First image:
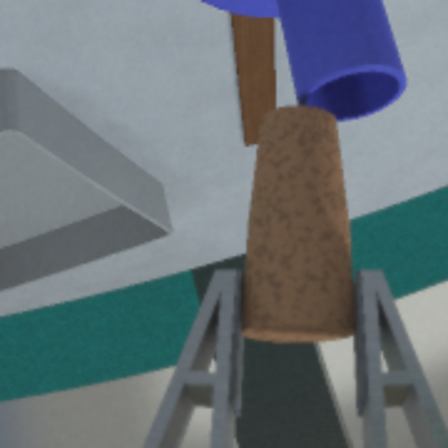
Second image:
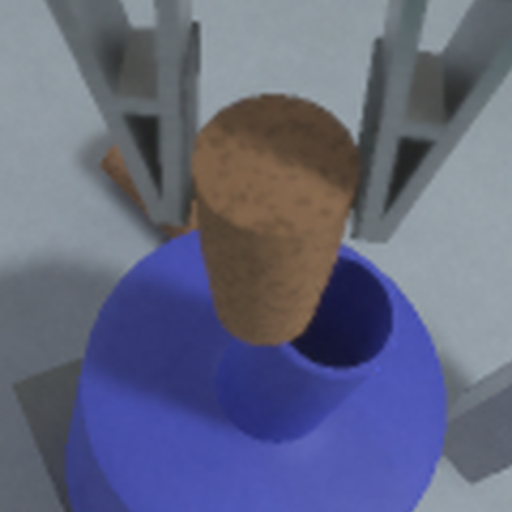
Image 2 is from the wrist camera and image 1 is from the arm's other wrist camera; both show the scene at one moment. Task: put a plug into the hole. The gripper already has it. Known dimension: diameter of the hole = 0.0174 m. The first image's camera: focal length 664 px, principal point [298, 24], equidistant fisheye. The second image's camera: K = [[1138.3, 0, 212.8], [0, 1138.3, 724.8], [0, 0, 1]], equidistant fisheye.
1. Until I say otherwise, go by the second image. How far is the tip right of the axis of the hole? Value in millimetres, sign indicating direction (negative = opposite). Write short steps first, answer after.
Tip at [264, 300], hole at [334, 310]
Gap along the axis ≈ 2.9 mm
Pushed straight in, it lands at [260, 307]
Its miss has a component of 74.9 px left
Scale that way ≈ 6.97 px/mm
Offset = 74.9 / 6.97 = 10.7 mm
Answer: -10.7
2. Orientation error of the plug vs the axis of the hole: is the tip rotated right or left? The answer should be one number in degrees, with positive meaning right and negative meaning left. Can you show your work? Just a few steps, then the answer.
Tip at [264, 300]
30 mm back along its center line: [273, 196]
If it were straight, that would be at [320, 209]
The difference has a component of 46.4 px left
At about 8.73 px/mm, that's 46.4 / 8.73 = 5.3 mm
Its back end leans asin(5.3 / 30) = 10° that way, so its tip points right
Answer: +10
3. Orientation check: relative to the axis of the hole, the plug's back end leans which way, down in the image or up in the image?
Up
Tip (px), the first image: [298, 123]
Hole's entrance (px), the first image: [353, 96]
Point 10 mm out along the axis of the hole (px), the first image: [365, 146]
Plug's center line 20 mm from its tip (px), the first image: [298, 229]
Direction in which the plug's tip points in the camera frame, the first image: [0.00, -0.81, 0.59]
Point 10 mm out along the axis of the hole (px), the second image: [354, 285]
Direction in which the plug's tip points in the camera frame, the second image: [0.01, 0.04, 1.00]
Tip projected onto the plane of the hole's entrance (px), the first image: [295, 109]
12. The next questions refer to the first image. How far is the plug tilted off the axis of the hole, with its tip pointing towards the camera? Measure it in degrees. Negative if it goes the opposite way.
-3
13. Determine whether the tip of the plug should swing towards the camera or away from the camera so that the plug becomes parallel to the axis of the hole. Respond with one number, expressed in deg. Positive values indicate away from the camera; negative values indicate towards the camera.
-3
